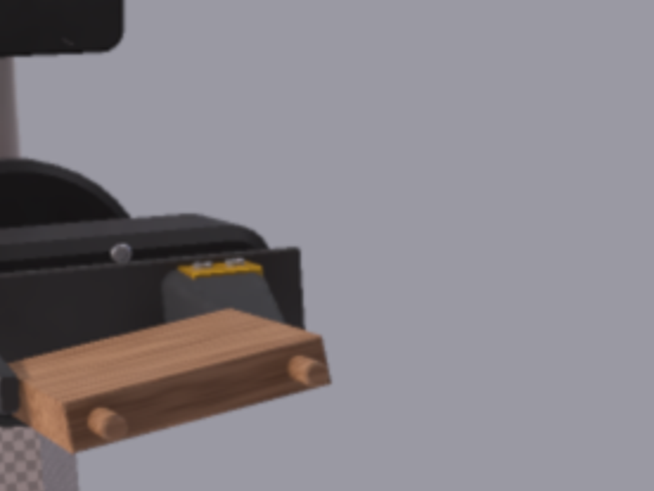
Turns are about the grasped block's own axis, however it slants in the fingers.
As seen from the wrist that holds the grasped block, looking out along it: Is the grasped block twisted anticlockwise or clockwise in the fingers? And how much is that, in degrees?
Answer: clockwise, 8 degrees

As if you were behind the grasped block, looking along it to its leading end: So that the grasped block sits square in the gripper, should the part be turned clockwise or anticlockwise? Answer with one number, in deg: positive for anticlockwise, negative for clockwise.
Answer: 8

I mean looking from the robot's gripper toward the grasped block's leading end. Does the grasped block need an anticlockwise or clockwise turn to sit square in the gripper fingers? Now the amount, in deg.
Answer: anticlockwise, 8 degrees

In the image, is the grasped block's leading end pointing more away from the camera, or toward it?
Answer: toward
